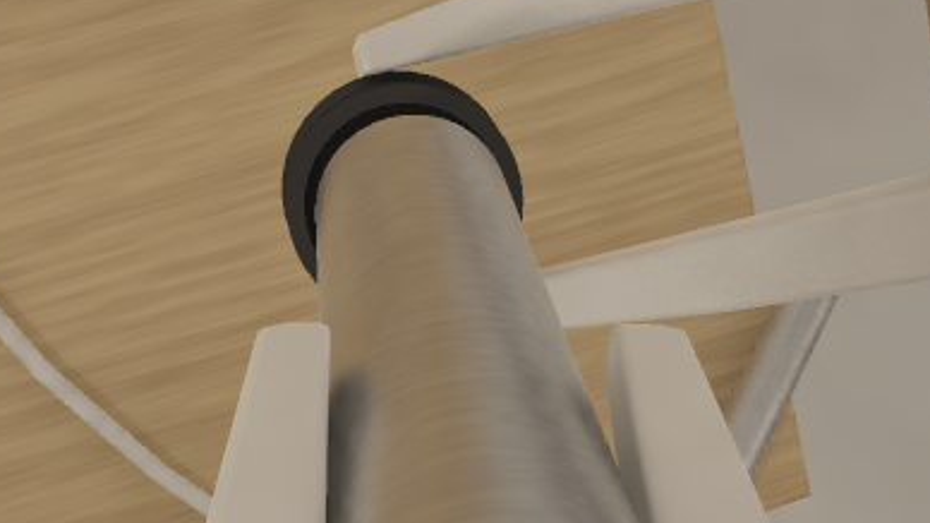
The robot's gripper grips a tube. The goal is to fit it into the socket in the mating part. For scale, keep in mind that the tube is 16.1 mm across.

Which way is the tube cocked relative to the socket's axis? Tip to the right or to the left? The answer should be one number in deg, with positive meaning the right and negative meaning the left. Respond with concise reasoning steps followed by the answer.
Tip at (411,208)
30 mm back along its center line: (443,364)
If it were straight, that would be at (428,243)
The difference has a component of 17.5 px to the right
At about 15.5 px/mm, that's 17.5 / 15.5 = 1.1 mm
Its tail end leans asin(1.1 / 30) = 2° that way, so its tip points to the left
=> -2
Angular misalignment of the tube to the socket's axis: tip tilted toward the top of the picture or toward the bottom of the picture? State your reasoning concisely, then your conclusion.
Tip at (411,208)
30 mm back along its center line: (443,364)
If it were straight, that would be at (428,243)
The difference has a component of 123.7 px toward the bottom of the picture
At about 15.38 px/mm, that's 123.7 / 15.38 = 8.0 mm
Its tail end leans asin(8.0 / 30) = 15° that way, so its tip points toward the top of the picture
=> up
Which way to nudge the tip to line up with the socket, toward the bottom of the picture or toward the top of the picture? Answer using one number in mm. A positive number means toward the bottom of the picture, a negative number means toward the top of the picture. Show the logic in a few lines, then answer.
Tip at (411,208), socket at (404,205)
Gap along the axis ≈ 4.4 mm
Pushed straight in, it lands at (409,205)
Its miss has a component of 0.1 px toward the top of the picture
Scale that way ≈ 11.62 px/mm
Offset = 0.1 / 11.62 = 0.0 mm
=> 0.0
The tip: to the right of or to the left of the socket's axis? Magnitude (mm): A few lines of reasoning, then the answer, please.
Tip at (411,208), socket at (404,205)
Gap along the axis ≈ 4.4 mm
Pushed straight in, it lands at (409,205)
Its miss has a component of 5.1 px to the right
Scale that way ≈ 11.55 px/mm
Offset = 5.1 / 11.55 = 0.4 mm
=> 0.4 mm right
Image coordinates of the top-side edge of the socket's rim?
(405,102)
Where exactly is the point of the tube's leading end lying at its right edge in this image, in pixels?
(507,207)
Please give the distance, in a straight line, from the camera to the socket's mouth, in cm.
12.8 cm
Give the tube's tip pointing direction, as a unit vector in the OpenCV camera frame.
[-0.01, -0.45, 0.89]
